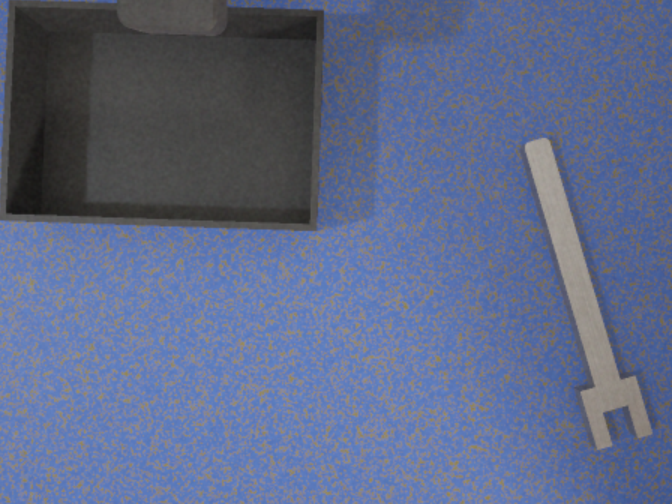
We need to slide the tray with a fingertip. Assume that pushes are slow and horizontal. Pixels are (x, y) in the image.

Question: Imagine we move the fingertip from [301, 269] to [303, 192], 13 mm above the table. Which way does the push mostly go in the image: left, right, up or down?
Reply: up

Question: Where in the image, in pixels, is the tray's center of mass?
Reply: [175, 124]

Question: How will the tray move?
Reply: It slides, and turns counterclockwise by about 15° (seen from above).
